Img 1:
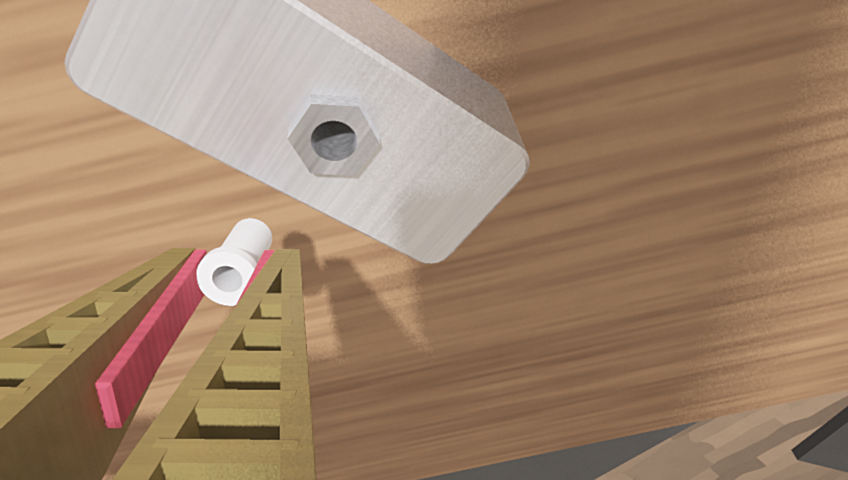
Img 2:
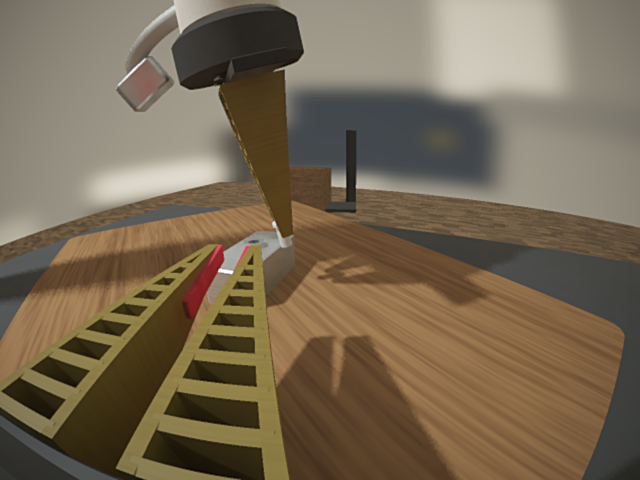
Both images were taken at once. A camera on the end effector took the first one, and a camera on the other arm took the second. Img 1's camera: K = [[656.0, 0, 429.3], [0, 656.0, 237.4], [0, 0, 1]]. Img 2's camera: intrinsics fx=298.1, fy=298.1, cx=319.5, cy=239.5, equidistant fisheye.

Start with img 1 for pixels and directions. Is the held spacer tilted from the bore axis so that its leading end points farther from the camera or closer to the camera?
Farther
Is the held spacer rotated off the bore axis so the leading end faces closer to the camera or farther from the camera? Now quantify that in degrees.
Farther, 12°
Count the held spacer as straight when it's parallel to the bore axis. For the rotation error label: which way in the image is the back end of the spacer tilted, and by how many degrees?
Left, 9°
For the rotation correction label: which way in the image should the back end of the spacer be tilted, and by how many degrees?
Right, 9°
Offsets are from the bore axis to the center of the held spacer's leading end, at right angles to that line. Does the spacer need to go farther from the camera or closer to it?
Closer to the camera, by 23.1 mm.
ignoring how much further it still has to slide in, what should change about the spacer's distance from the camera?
make it closer
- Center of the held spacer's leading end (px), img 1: [252, 236]
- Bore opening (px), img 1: [334, 141]
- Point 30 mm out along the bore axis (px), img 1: [330, 246]
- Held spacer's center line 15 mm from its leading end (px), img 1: [230, 273]
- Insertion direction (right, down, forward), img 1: [-0.10, -0.62, 0.78]
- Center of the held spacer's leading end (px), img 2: [286, 244]
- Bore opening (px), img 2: [254, 241]
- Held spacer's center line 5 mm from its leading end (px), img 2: [284, 238]
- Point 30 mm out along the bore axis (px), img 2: [251, 200]
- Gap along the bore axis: 1.1 mm
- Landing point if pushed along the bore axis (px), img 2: [286, 246]
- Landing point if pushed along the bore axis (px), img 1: [253, 233]
